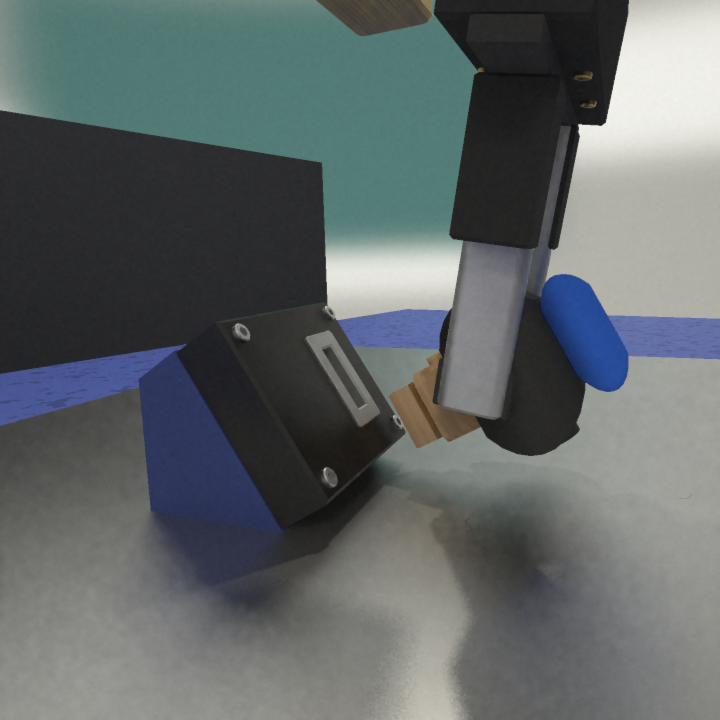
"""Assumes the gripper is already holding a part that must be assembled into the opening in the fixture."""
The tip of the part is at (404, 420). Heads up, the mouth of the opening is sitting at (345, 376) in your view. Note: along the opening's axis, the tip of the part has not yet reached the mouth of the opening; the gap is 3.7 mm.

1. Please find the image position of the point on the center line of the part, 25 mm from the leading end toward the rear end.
(465, 389)
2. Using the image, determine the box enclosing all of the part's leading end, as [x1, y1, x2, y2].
[388, 393, 420, 447]
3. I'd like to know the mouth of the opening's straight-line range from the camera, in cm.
20.5 cm
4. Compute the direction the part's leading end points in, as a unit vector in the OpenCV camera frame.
[-0.80, 0.46, 0.38]
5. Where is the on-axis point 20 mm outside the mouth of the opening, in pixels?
(391, 345)
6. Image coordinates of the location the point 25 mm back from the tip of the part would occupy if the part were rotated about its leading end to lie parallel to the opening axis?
(463, 386)
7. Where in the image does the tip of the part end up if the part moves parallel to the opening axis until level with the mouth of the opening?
(396, 425)
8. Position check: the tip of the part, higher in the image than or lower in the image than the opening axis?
lower
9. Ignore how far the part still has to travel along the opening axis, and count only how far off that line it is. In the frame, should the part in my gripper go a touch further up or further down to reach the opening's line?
up
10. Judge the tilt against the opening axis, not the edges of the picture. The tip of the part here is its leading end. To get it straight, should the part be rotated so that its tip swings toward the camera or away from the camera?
Away from the camera
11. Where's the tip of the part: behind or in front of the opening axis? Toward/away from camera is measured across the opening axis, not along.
behind
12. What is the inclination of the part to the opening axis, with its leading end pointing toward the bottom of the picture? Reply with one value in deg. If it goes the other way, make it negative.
-3.2
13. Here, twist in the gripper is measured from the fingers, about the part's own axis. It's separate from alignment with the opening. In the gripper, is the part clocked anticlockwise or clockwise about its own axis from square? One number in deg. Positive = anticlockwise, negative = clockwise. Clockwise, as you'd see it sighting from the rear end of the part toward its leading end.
-0.6
